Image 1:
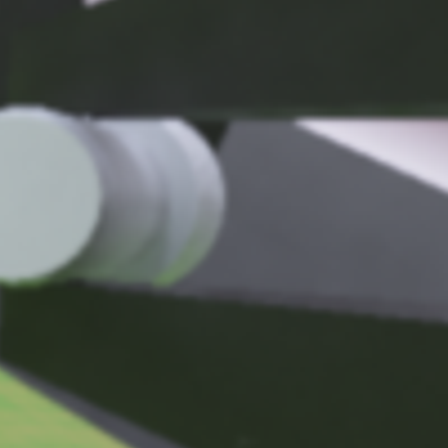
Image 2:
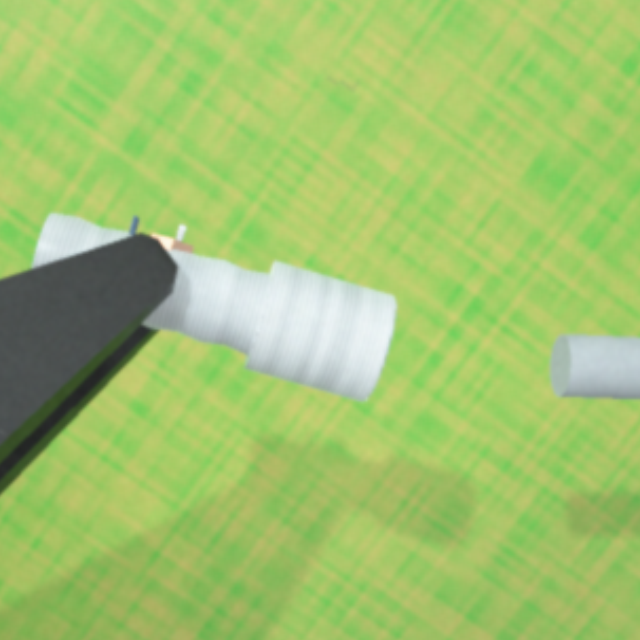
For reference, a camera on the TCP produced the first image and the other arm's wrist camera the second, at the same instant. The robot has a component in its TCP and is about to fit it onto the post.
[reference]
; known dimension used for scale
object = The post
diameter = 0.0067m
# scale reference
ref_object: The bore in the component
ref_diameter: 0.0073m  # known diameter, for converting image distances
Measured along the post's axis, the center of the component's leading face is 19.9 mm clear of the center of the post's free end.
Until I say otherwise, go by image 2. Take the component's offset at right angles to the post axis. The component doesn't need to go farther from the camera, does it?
Yes, it does.
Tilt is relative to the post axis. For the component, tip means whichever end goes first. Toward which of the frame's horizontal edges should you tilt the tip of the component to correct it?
Toward the top edge
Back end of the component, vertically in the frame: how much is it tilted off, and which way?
14°, up
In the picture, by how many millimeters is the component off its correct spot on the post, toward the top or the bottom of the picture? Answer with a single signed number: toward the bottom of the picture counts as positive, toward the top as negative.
-0.9 mm
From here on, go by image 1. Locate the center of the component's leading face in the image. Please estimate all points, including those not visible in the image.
(122, 200)
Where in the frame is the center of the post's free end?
(102, 205)
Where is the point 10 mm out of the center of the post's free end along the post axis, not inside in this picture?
(117, 212)
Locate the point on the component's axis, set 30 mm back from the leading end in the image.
(34, 197)
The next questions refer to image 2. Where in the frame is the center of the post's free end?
(560, 365)
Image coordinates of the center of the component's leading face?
(379, 349)
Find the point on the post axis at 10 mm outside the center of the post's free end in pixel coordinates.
(469, 362)
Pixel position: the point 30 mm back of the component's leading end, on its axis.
(97, 268)
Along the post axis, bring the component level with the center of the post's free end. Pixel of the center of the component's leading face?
(564, 356)
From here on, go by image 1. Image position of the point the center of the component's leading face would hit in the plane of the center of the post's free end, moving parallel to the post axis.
(93, 187)
